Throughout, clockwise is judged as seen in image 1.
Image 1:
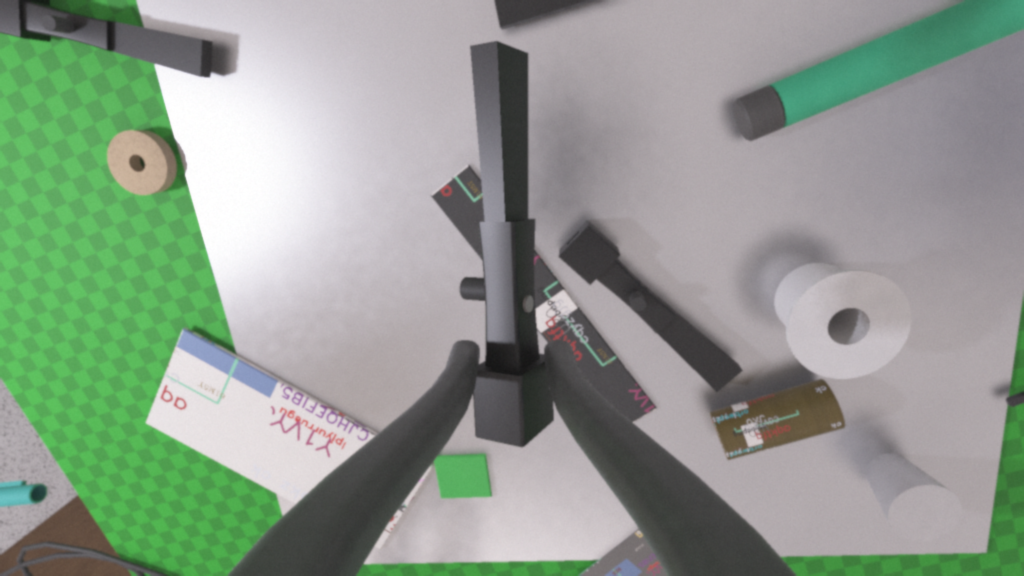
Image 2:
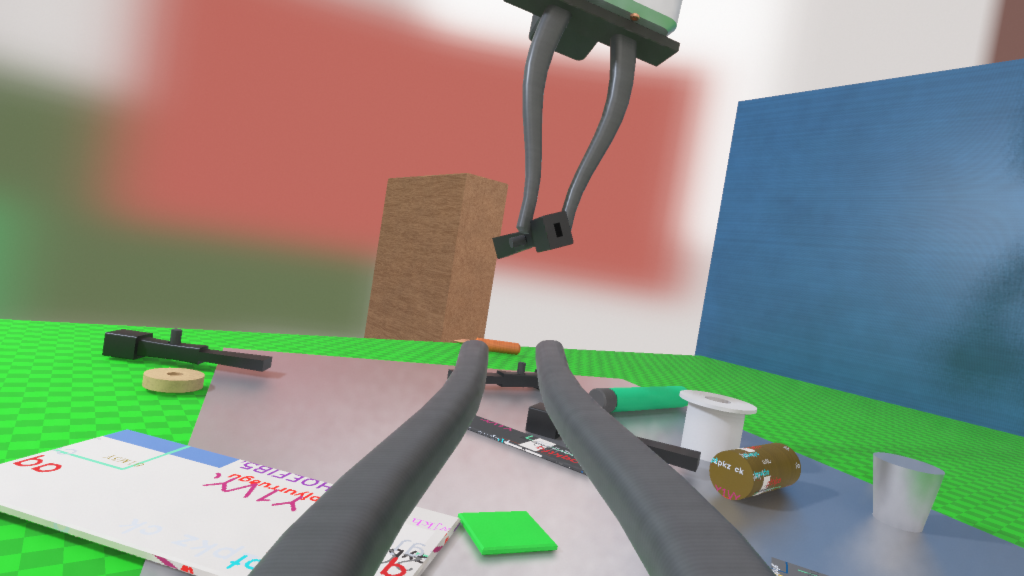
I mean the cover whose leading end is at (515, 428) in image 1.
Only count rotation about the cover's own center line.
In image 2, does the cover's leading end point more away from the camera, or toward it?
Toward
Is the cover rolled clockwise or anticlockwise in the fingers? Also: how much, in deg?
29° clockwise
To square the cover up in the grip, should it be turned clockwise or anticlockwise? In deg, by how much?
29° anticlockwise
